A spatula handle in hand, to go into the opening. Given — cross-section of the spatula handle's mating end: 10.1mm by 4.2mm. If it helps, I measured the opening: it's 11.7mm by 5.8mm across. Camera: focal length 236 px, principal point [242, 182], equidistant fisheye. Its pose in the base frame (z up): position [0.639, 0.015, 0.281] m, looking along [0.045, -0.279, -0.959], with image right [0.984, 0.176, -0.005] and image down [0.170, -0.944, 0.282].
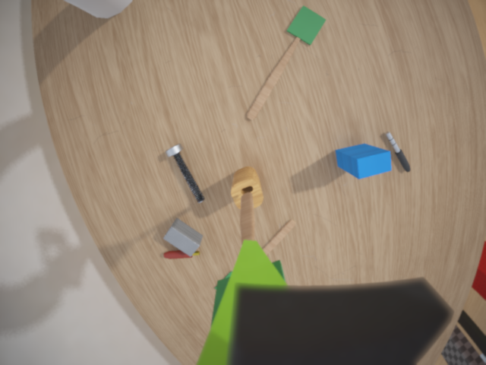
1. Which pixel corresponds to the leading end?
[246, 194]

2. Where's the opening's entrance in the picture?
[246, 190]

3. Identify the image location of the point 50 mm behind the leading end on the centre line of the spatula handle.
[247, 219]

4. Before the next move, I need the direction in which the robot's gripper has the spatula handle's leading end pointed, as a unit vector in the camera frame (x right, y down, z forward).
[0.00, -0.28, 0.96]

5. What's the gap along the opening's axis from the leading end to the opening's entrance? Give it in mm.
Unclear from this far: probably 4 to 25 mm. A closer look would settle it.

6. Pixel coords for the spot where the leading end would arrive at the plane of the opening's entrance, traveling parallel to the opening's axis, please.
[246, 190]

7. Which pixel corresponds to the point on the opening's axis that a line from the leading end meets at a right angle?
[247, 193]

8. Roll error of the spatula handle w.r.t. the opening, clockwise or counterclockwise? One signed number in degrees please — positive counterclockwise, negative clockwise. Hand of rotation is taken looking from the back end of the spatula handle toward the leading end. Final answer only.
1

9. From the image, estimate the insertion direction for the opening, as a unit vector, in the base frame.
[0.00, 0.00, -1.00]

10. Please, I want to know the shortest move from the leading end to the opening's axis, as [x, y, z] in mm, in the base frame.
[0.3, 0.7, 0.0]

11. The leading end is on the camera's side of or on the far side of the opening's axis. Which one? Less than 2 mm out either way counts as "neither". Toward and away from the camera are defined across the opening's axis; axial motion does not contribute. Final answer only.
neither

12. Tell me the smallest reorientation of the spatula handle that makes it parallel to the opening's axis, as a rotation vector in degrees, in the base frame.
[0, 0, 0]

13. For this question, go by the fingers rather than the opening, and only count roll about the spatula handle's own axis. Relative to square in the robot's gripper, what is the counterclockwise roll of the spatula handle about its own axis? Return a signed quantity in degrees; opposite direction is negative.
29

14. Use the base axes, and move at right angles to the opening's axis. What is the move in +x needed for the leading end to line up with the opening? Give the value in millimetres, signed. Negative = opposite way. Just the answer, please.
0
